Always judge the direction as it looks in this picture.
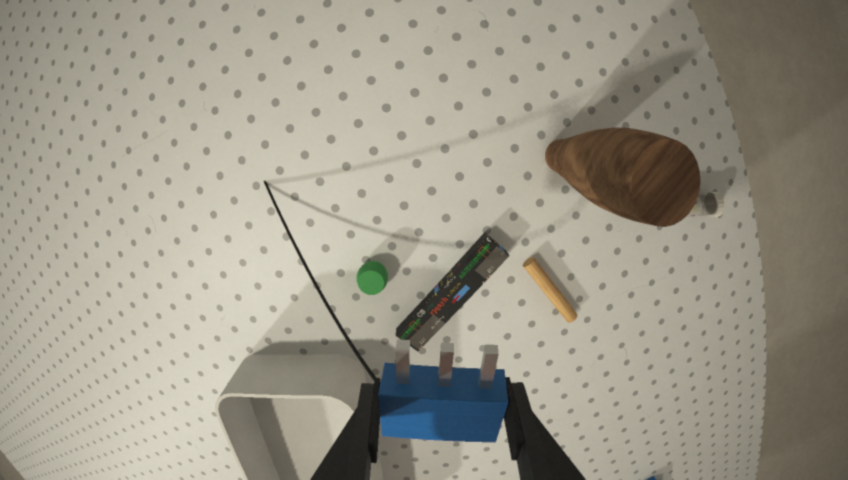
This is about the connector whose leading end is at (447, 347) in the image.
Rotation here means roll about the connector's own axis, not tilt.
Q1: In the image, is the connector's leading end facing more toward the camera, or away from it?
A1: Toward
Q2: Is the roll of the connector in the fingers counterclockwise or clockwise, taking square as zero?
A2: Clockwise
